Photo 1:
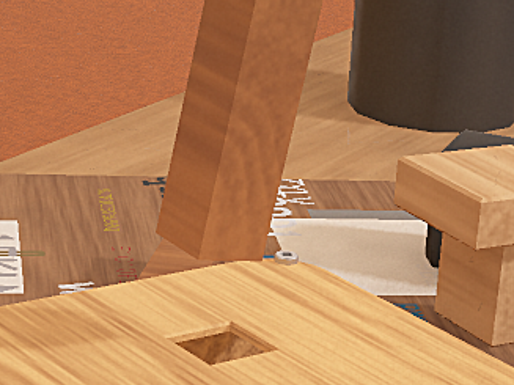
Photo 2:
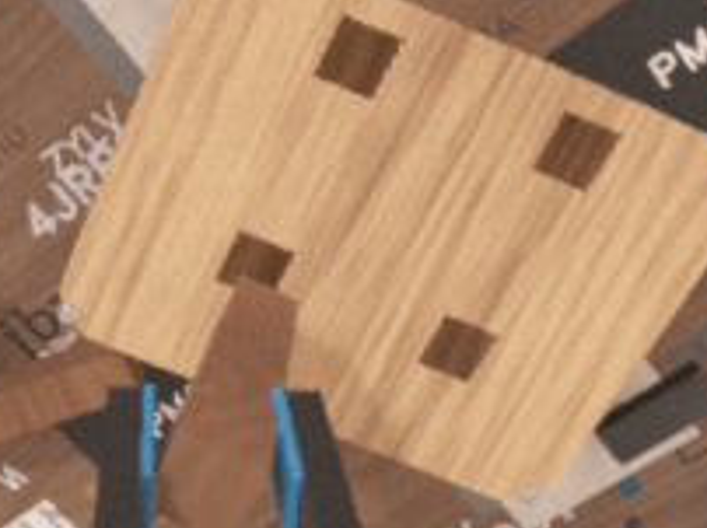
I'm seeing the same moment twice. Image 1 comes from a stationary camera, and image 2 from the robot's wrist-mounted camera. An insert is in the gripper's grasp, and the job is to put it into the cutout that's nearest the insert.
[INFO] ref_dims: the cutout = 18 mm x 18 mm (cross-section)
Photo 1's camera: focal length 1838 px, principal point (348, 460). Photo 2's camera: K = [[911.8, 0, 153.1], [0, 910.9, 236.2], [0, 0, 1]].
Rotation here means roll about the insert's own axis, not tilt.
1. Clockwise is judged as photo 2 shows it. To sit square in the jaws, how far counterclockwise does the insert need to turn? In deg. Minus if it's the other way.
+23
